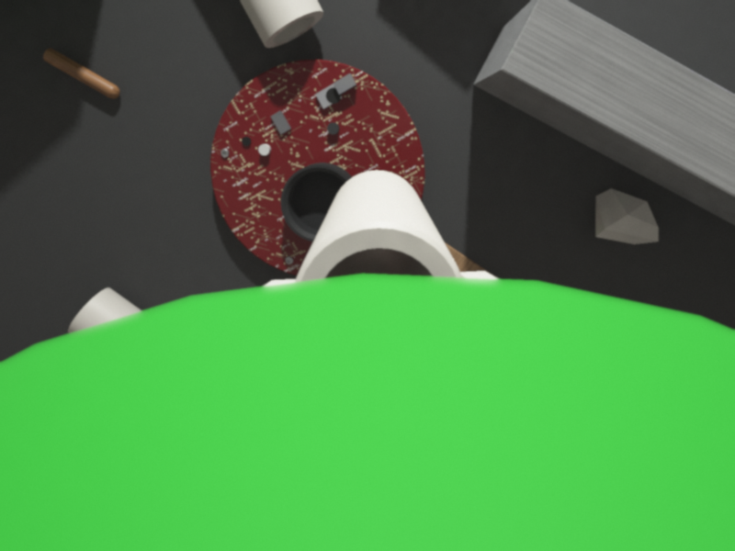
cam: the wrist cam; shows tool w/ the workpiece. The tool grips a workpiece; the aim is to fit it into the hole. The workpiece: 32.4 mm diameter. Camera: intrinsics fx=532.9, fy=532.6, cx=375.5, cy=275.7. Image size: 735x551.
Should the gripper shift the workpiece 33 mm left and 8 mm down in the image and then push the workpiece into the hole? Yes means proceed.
No. Swing the workpiece's rear end 3° left, pivoting on its leading end. Then make that move, and guide it straight in.
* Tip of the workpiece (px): x=376, y=216
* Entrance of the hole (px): x=319, y=204
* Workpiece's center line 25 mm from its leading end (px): x=377, y=230
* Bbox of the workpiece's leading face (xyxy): [331, 170, 421, 259]
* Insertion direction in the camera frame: [0.05, -0.28, 0.96]
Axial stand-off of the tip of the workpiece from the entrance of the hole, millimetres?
Hard to tell from nearly end-on: about 58 to 86 mm. A look from the side would settle it.
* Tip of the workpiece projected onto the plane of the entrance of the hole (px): x=385, y=189
